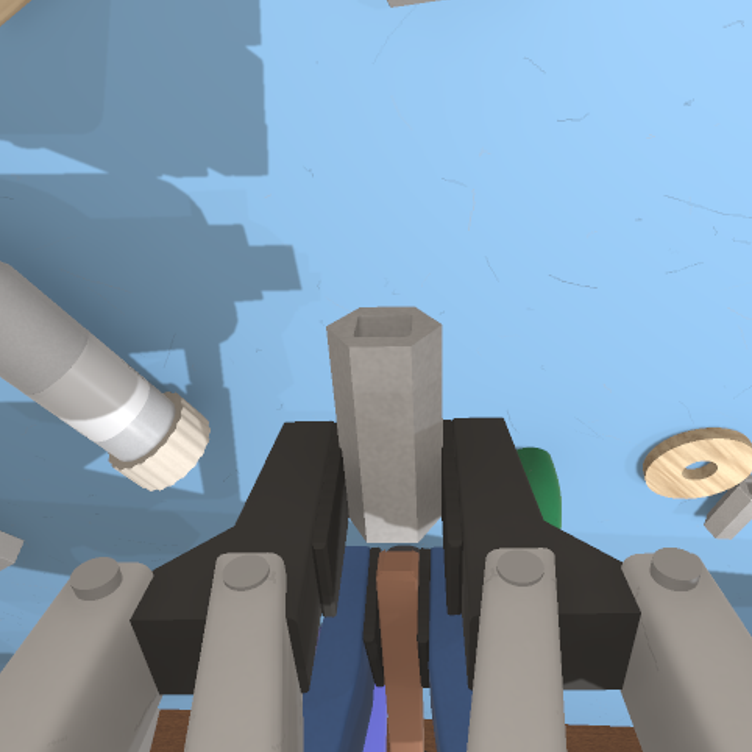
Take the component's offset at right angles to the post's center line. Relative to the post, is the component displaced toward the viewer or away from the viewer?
Toward the viewer
